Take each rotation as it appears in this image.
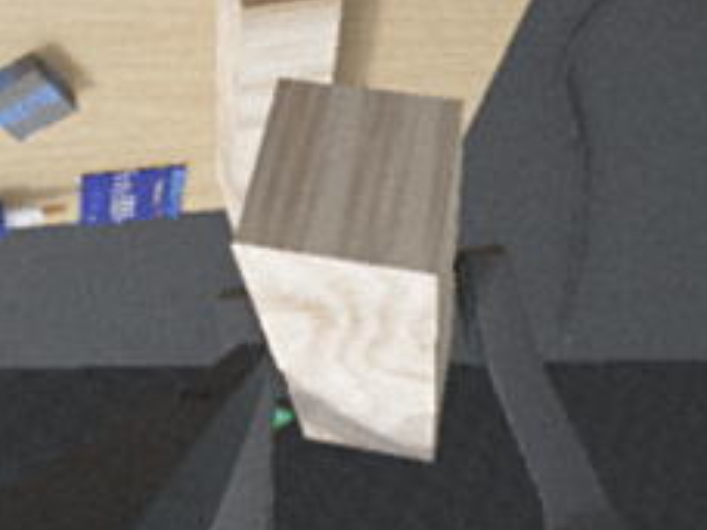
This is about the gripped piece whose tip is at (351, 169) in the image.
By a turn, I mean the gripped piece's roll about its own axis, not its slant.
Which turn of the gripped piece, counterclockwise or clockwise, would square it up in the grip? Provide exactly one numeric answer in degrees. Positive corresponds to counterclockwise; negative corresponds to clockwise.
20
